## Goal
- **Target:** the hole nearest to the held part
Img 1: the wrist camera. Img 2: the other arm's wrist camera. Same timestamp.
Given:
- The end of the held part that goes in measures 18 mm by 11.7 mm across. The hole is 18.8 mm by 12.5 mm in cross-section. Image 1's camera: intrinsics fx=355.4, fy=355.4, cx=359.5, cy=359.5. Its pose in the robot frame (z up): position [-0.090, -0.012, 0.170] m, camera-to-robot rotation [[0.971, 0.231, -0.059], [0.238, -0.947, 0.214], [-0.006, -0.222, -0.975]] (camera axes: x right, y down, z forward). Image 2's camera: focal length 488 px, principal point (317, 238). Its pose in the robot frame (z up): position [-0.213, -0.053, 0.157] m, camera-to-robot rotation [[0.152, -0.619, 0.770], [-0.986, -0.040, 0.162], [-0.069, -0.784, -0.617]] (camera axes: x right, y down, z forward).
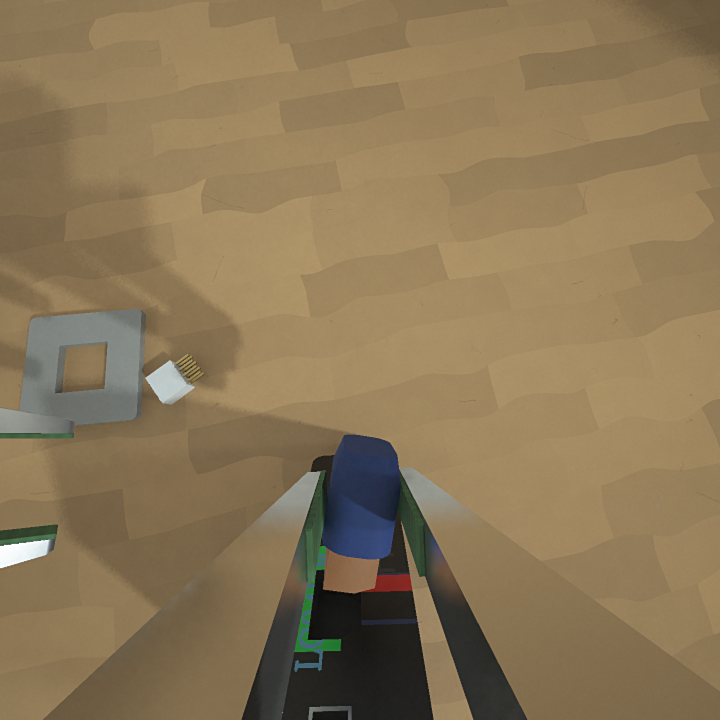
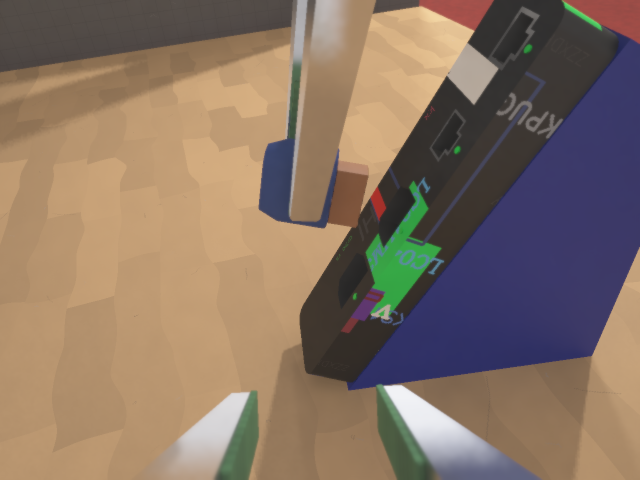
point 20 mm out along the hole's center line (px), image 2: (337, 193)

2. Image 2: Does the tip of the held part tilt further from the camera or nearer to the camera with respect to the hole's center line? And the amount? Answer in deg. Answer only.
17.9° nearer

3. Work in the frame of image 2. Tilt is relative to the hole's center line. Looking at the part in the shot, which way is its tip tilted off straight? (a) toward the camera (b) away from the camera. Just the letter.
a
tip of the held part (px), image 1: (348, 569)
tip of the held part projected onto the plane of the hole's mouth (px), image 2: (393, 204)
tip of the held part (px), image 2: (362, 193)

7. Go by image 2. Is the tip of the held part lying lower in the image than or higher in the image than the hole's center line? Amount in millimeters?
2 mm higher

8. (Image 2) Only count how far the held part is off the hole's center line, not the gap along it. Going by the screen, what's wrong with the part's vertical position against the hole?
It's high
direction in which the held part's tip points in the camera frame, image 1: [-0.16, 0.99, -0.01]
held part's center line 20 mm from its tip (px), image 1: (361, 487)

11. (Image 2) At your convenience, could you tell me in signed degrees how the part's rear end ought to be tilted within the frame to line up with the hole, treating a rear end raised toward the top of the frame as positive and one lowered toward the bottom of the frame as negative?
+10.5°
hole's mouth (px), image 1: (336, 600)
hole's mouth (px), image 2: (394, 213)

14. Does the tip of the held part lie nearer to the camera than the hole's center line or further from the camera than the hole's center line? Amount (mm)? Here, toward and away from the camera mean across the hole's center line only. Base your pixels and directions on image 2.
3 mm further

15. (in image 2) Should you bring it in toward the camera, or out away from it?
In toward the camera
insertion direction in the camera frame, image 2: [0.89, 0.28, 0.35]
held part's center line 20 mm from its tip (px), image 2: (298, 182)
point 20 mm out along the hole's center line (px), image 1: (332, 537)
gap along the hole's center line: 11 mm

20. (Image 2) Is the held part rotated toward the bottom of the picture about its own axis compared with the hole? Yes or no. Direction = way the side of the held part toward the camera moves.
no
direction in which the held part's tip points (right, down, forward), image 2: [0.99, 0.16, 0.03]
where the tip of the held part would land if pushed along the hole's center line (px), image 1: (350, 604)
